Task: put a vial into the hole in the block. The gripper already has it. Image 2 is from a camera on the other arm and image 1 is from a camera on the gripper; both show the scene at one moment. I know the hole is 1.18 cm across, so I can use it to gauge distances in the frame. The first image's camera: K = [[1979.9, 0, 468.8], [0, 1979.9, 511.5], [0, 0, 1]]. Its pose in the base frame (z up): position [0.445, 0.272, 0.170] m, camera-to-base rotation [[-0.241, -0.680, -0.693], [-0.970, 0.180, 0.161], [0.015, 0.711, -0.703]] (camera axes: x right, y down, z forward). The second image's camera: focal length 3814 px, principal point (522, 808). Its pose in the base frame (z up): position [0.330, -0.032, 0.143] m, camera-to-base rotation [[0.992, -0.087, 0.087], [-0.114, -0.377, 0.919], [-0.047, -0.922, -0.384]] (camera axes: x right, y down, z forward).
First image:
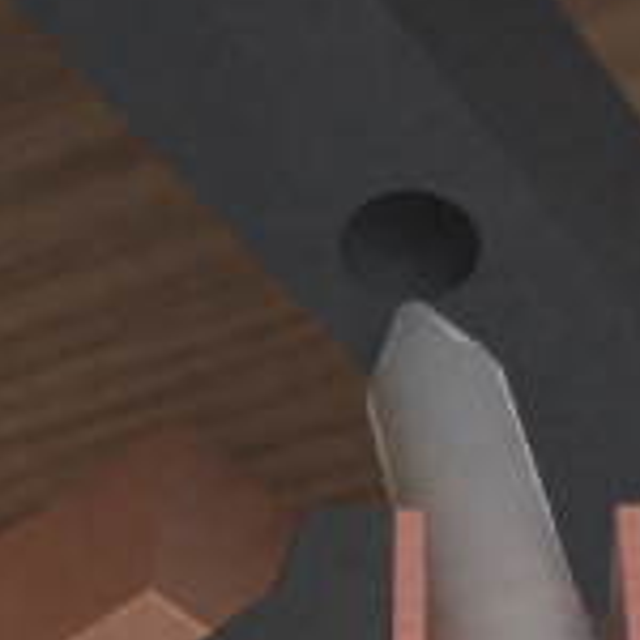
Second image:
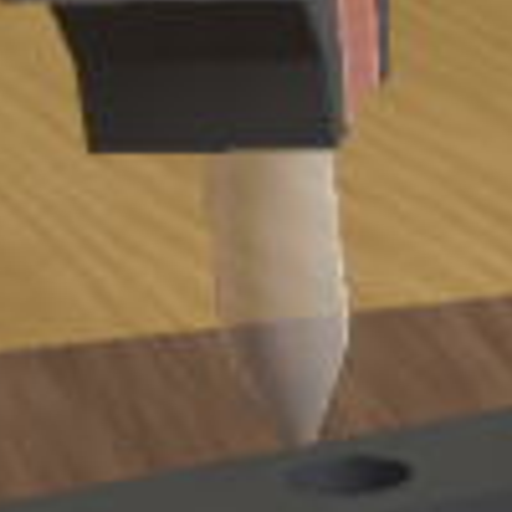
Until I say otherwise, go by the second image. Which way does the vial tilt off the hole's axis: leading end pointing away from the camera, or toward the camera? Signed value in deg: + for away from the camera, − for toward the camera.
11
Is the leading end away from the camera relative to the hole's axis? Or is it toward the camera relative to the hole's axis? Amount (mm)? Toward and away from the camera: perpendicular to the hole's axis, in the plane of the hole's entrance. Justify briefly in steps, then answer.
The second image: leading end at (298, 440), hole at (348, 476)
The first image: leading end at (412, 314), hole at (410, 247)
Let g be the gap along the axis, d the offset away from the second image's camera, and s the offset to the right in the second image
s ≈ -4.3 mm
In the second image it looks 3.5 mm out along the axis: 0.95 g + 0.3 d = 3.5
In the first image it looks 0.2 mm across the axis (right is positive): -0.97 d - 0.22 s = 0.2
Solving: g = 3.4 mm, d = 0.8 mm
=> away, 0.8 mm
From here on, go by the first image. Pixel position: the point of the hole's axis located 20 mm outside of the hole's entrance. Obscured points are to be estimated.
(408, 410)
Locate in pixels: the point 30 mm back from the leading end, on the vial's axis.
(489, 572)
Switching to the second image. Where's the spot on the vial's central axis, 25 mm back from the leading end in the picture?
(268, 186)
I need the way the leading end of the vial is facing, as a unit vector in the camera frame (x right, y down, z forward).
[0.07, 0.83, 0.55]
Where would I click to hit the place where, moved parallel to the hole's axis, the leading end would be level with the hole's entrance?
(300, 476)
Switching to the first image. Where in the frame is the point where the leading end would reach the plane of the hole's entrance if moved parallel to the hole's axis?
(412, 289)
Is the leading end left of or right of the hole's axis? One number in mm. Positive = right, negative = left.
0.2
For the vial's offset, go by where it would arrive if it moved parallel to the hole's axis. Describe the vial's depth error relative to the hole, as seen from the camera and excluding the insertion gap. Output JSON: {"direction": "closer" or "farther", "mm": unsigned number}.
{"direction": "farther", "mm": 4.4}
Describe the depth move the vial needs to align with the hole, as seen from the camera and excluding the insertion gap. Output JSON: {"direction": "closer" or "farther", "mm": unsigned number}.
{"direction": "closer", "mm": 4.4}
